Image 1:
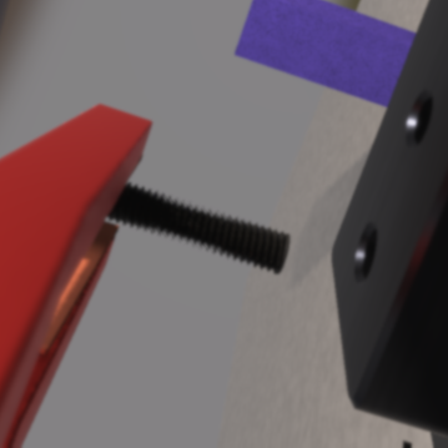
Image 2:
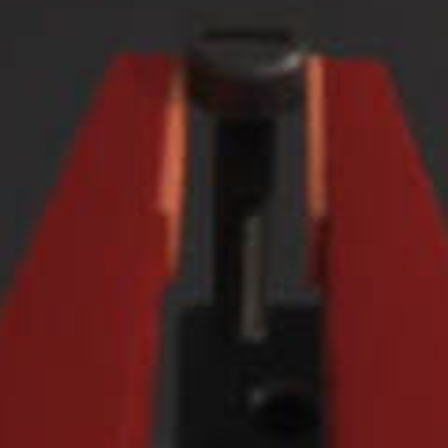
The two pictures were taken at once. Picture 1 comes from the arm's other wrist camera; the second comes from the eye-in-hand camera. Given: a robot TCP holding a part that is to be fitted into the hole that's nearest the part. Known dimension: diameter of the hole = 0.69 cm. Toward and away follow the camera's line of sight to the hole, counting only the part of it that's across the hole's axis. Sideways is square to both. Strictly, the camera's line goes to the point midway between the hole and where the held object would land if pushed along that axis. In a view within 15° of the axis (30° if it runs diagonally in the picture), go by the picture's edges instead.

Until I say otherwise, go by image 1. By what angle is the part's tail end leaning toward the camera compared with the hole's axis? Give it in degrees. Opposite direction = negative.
0
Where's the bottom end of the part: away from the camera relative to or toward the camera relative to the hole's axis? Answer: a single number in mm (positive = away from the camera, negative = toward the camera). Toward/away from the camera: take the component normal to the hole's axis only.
4.4
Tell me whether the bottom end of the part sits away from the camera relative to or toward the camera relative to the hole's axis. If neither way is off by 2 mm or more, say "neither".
away
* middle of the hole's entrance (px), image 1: [365, 252]
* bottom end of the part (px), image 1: [284, 254]
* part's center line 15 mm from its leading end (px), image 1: [188, 223]
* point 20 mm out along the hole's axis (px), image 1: [235, 209]
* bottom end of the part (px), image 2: [239, 327]
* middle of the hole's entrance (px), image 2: [287, 409]
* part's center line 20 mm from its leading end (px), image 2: [243, 179]
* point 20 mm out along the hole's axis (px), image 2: [295, 274]
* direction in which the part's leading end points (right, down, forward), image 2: [-0.02, 0.77, 0.64]
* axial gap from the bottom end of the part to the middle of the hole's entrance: 10.7 mm
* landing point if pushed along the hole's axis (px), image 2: [237, 396]
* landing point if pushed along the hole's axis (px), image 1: [351, 275]
